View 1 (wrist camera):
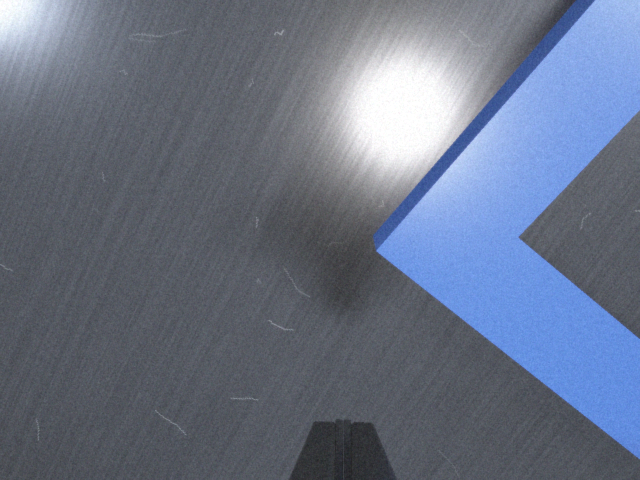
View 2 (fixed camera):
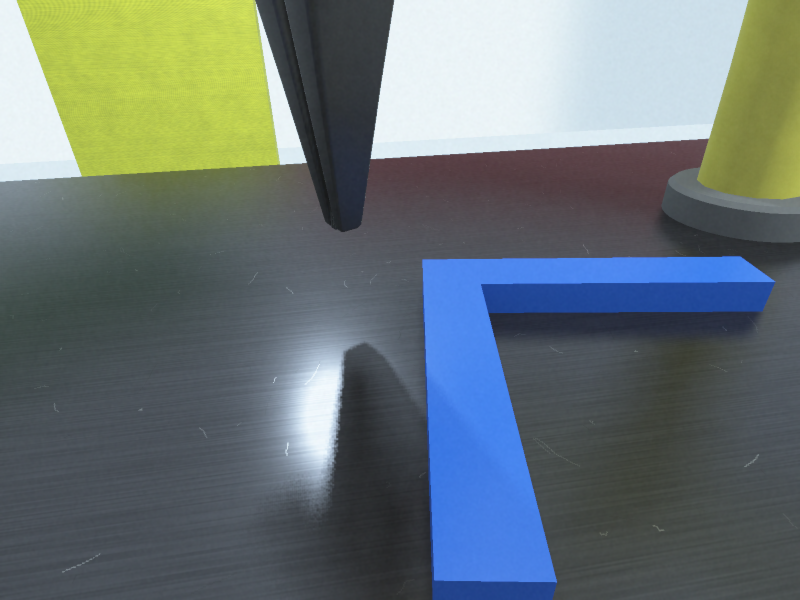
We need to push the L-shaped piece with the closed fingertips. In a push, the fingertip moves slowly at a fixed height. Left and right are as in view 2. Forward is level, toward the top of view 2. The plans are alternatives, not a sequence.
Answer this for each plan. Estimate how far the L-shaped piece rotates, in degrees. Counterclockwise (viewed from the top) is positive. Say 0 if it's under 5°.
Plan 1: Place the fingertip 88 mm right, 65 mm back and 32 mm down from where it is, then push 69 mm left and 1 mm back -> -18
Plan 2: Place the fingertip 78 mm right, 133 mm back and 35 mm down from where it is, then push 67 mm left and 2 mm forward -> -21
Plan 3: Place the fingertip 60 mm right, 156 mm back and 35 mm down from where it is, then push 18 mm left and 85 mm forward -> -16
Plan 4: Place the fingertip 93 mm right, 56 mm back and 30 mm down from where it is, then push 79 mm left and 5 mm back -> -15
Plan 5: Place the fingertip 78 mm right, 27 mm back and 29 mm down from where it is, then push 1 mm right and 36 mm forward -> 0
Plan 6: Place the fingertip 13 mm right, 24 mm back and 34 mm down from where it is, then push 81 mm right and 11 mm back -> 0
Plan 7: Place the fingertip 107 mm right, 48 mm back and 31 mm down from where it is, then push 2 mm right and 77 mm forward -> 17
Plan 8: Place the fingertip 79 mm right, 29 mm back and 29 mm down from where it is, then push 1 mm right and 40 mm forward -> 0
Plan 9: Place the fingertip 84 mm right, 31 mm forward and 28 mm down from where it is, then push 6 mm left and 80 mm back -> 0
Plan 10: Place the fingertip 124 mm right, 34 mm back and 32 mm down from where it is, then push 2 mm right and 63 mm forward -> 24
